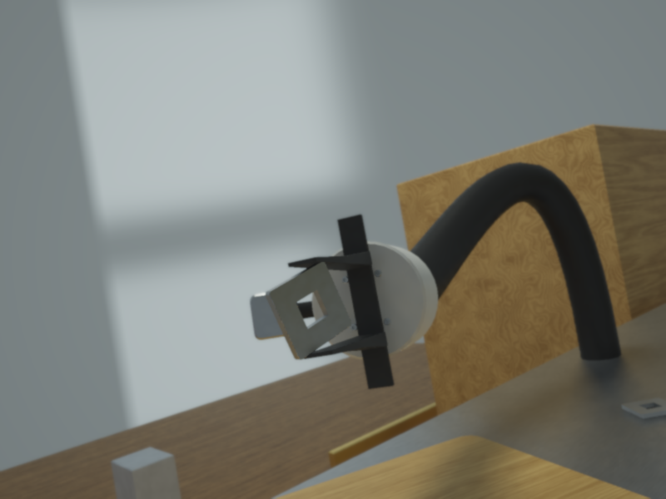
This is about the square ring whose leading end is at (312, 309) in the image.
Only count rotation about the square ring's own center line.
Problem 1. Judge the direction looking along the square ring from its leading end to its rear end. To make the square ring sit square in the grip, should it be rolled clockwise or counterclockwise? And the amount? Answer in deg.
clockwise, 19 deg
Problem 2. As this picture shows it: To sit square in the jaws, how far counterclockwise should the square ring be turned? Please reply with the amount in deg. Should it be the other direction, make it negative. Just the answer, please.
-19
